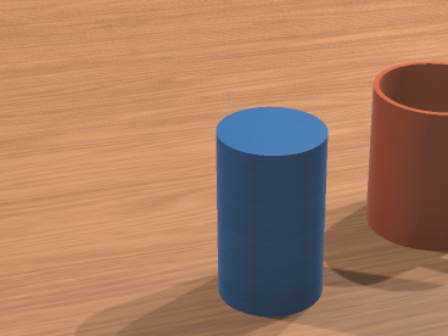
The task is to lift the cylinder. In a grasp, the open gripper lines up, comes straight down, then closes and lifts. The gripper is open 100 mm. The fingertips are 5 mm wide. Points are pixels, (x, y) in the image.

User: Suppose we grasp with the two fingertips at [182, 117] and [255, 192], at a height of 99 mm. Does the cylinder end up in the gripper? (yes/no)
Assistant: no
